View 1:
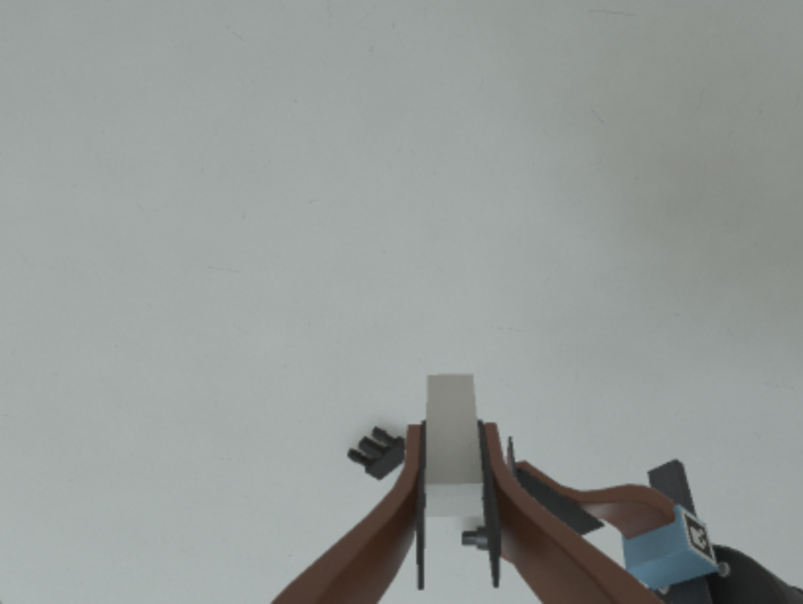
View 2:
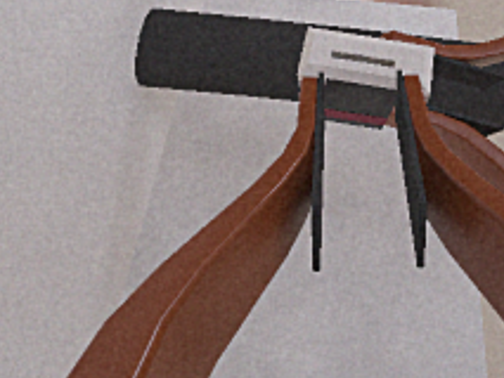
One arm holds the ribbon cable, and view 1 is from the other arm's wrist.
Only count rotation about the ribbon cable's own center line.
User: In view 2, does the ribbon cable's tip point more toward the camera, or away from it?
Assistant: Away

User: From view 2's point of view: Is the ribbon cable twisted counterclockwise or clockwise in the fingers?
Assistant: Clockwise

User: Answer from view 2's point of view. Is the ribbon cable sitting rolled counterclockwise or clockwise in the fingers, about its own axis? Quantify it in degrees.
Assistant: 9° clockwise
